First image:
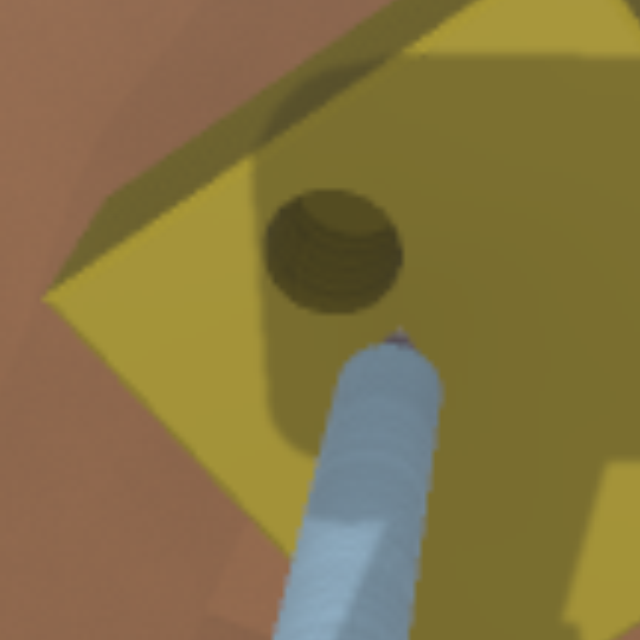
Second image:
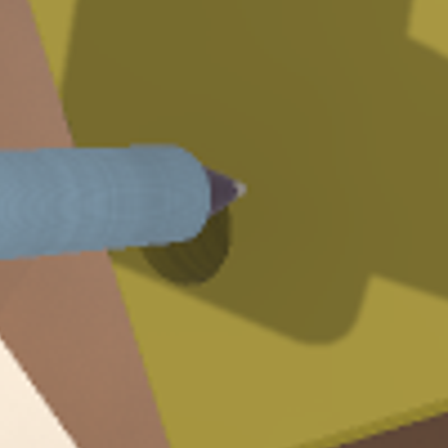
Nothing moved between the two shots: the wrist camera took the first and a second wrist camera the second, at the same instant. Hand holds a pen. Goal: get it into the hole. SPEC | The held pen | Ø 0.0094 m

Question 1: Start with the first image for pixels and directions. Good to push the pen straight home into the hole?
No. Move the pen 0.80 cm to the left and 0.60 cm toward the viewer. Then guide it straight in.
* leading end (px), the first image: (400, 333)
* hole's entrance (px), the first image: (333, 253)
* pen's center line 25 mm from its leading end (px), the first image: (378, 447)
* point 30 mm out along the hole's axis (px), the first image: (294, 383)
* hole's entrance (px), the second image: (181, 223)
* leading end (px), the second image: (242, 189)
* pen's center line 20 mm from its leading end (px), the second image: (133, 195)
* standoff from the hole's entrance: 0.15 cm
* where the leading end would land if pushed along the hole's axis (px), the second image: (249, 188)
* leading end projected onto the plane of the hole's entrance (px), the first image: (401, 327)
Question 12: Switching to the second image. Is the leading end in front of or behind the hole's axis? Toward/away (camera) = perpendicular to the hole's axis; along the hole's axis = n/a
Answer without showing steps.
in front
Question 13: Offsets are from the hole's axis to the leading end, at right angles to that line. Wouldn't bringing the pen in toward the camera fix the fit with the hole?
No
